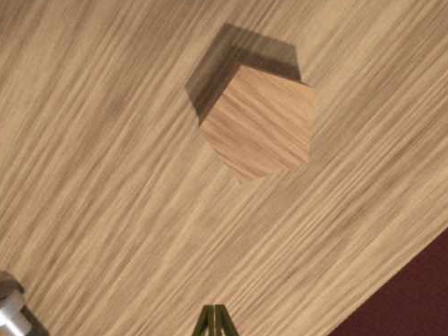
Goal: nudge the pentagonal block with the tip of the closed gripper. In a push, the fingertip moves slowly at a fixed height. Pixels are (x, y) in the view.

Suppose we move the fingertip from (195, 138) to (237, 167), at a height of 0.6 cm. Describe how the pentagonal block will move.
It slides, and turns counterclockwise by about 15° (seen from above).

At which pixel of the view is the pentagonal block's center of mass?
(257, 122)

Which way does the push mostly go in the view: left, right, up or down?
right
